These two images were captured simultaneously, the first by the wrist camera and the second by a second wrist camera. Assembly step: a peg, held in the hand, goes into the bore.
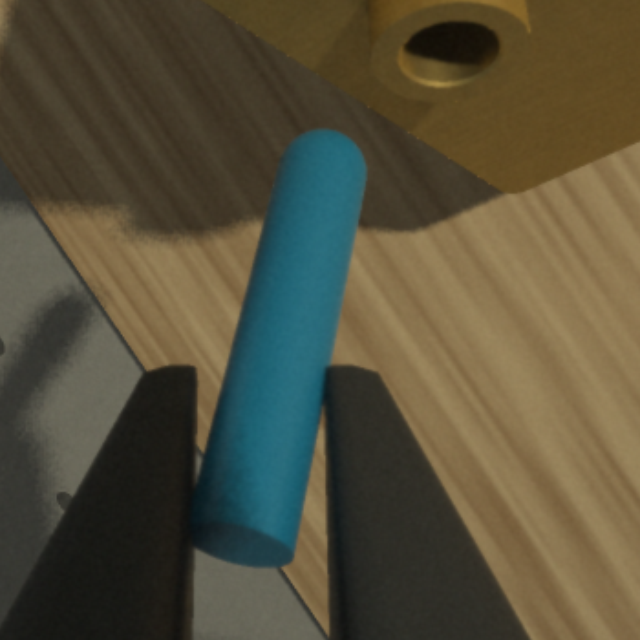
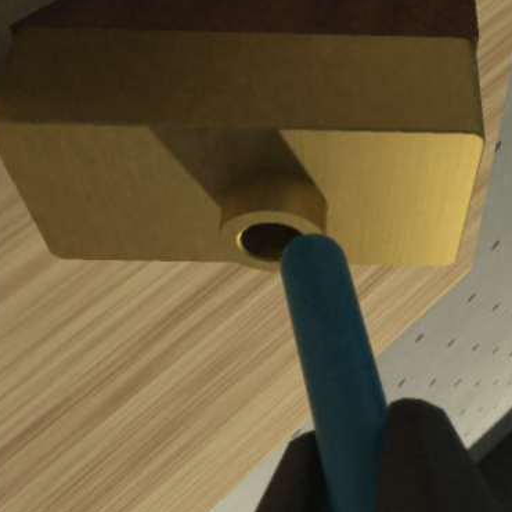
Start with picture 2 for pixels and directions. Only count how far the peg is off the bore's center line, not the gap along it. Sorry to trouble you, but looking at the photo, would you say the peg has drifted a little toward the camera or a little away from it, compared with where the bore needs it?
toward
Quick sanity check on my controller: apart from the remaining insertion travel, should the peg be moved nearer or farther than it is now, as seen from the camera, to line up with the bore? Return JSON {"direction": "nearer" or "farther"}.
{"direction": "farther"}
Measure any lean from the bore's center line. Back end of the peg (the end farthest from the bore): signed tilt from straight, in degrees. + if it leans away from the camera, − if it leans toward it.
-4.9°
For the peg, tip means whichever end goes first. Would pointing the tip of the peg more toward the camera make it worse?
No
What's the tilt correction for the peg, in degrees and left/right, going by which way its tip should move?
12.7° right
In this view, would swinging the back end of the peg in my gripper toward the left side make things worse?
No
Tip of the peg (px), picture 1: x=329, y=140
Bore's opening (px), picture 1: x=450, y=55
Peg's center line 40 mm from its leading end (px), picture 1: x=244, y=516
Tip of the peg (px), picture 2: x=307, y=241
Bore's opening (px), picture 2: x=272, y=243
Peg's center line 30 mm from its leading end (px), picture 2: x=358, y=446
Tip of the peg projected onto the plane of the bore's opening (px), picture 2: x=309, y=196
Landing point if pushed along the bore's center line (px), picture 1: x=326, y=81
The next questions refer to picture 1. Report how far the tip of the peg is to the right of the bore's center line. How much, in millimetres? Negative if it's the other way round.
-12.8
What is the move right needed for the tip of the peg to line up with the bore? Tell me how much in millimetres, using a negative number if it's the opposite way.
12.8
